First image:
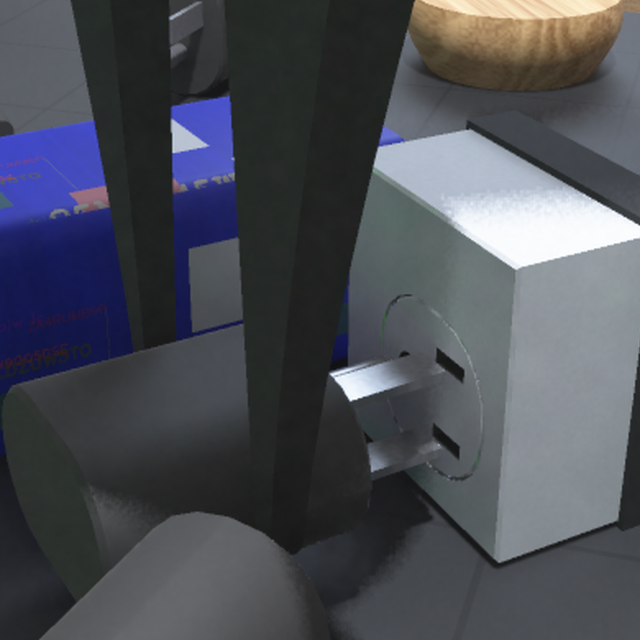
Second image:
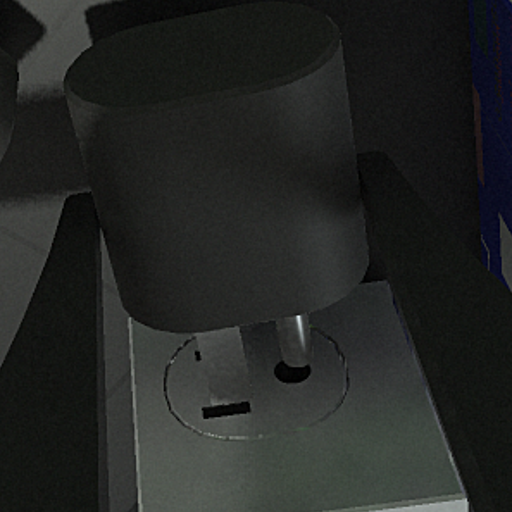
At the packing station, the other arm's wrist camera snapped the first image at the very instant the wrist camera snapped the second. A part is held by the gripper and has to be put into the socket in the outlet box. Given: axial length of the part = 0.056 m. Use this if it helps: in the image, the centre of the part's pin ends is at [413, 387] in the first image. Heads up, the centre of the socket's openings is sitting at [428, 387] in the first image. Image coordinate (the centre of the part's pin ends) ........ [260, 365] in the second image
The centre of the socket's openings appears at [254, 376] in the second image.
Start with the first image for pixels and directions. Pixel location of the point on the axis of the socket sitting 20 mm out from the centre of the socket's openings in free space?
[307, 422]
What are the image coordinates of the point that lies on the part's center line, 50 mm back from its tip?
[91, 488]
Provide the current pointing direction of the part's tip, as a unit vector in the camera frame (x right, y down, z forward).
[0.85, -0.23, 0.47]
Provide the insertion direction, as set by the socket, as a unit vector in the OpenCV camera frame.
[0.87, -0.22, 0.43]
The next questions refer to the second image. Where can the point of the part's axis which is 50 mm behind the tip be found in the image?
[205, 88]
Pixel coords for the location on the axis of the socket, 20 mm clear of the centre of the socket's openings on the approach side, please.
[240, 275]
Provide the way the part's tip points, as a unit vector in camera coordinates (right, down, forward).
[0.22, 0.84, 0.49]
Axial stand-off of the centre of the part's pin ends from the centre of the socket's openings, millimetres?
1.9 mm
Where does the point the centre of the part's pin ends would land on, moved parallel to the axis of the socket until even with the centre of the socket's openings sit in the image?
[262, 374]
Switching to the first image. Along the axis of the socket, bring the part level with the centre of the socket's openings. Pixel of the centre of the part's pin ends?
[424, 384]
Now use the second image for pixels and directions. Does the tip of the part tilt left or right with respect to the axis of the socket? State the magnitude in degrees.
Right, 2 degrees
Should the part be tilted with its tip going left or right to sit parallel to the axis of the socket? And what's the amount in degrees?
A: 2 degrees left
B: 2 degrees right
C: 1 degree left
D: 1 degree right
A
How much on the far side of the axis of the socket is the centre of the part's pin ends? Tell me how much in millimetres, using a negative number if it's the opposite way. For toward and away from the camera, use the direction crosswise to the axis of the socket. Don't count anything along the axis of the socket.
0.1
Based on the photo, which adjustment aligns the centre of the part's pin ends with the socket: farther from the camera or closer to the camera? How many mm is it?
Closer, 0.1 mm
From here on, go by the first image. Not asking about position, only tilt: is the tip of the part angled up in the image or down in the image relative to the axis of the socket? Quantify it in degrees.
Up, 1 degree
